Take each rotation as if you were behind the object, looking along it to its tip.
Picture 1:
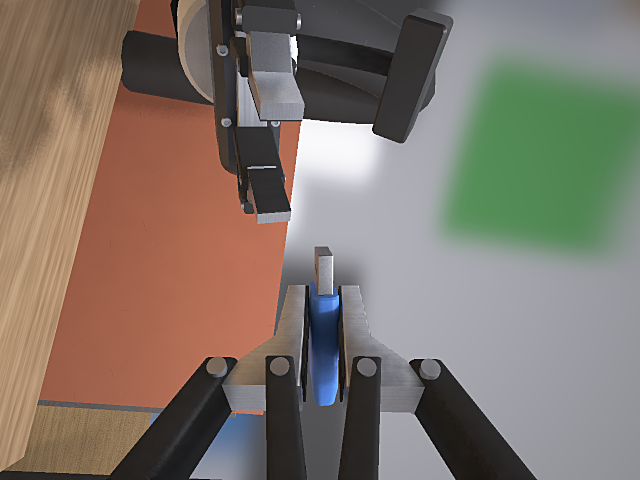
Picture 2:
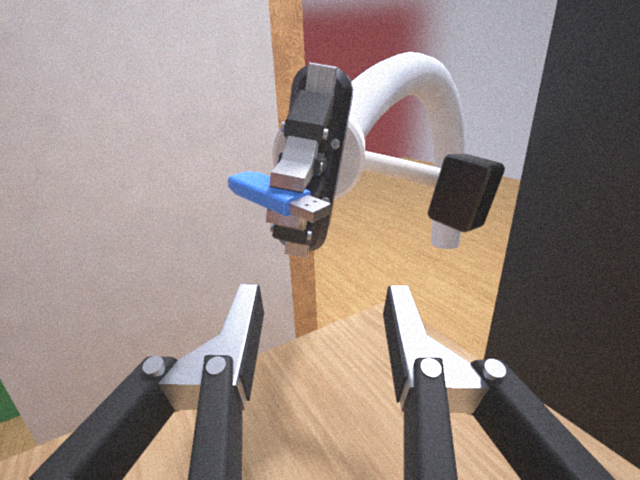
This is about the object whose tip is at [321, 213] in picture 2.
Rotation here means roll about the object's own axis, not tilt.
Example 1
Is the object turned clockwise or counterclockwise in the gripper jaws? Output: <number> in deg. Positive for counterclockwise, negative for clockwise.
-6.6
